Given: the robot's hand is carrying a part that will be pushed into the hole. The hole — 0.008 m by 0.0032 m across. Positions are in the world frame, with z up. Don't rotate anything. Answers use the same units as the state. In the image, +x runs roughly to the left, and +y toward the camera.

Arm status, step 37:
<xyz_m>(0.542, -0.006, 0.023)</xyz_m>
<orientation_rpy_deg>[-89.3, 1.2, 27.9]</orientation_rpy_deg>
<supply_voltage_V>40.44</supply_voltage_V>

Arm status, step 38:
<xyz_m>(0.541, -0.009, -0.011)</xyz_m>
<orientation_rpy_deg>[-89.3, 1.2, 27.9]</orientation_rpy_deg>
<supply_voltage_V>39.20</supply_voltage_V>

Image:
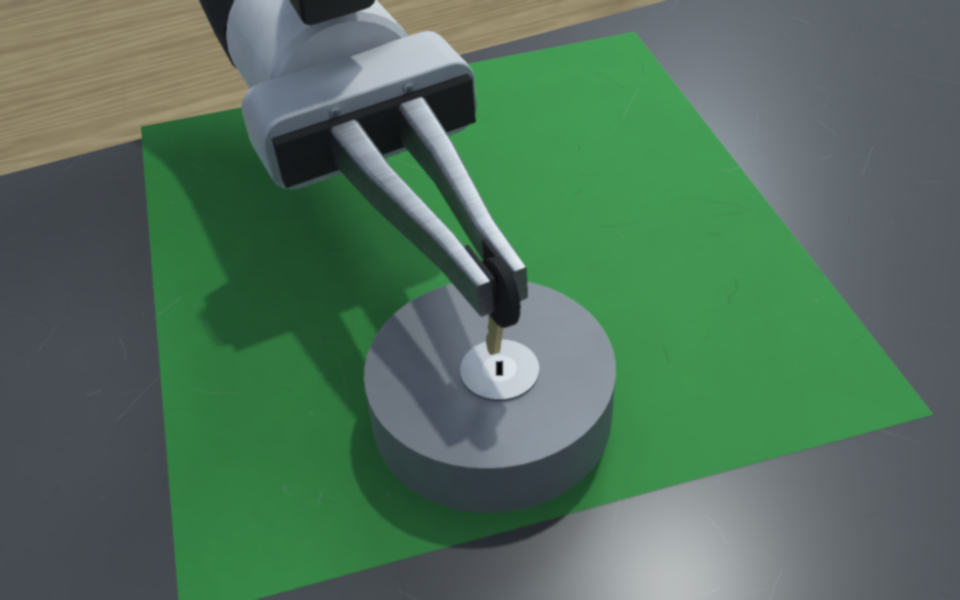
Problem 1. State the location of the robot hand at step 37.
(0.542, -0.006, 0.023)
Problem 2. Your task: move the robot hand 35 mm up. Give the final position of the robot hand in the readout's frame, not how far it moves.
(0.541, -0.009, 0.024)
